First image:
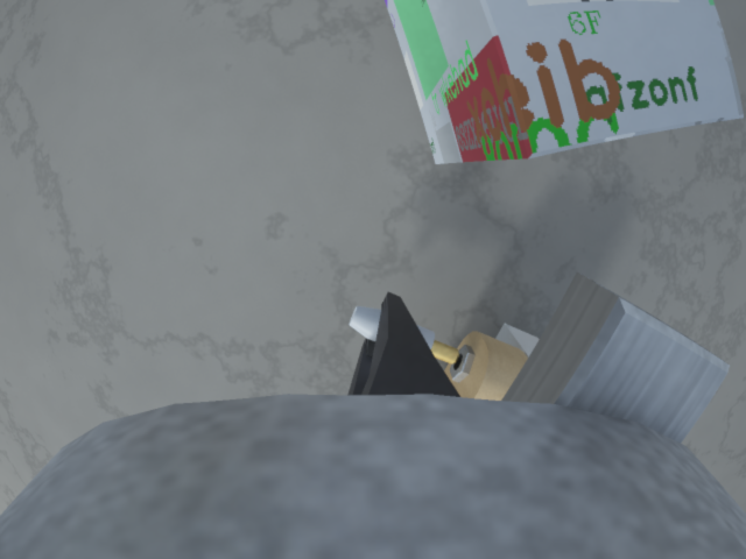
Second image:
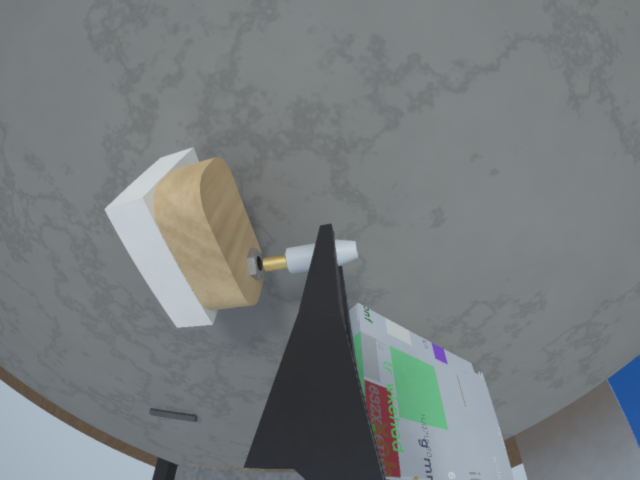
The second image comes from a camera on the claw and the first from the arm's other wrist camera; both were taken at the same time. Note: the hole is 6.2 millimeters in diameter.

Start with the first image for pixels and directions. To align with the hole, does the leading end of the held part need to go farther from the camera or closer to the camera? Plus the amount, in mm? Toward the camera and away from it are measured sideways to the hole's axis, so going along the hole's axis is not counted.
0 mm
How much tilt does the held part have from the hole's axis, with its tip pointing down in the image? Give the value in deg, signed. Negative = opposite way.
0
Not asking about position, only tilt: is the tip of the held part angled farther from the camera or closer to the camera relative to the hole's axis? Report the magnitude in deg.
0 degrees
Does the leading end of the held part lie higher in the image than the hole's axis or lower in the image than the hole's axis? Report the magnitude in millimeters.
1 mm higher
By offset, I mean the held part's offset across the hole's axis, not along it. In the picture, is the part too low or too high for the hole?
It's too high in the picture.
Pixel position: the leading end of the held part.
[456, 357]
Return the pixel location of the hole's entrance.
[458, 361]
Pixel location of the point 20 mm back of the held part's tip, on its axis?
[403, 336]
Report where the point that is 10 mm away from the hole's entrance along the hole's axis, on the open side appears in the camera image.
[432, 351]
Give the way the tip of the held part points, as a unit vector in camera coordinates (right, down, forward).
[0.91, 0.40, 0.11]
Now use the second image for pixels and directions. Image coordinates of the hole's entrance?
[259, 263]
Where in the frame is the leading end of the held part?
[263, 265]
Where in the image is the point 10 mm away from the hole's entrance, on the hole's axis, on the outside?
[283, 259]
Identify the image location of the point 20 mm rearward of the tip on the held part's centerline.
[311, 257]
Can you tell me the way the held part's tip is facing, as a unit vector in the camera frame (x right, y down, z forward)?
[-0.98, 0.17, 0.12]
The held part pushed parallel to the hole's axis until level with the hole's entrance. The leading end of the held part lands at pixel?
[260, 265]
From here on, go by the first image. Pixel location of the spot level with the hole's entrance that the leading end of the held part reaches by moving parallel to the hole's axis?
[459, 358]
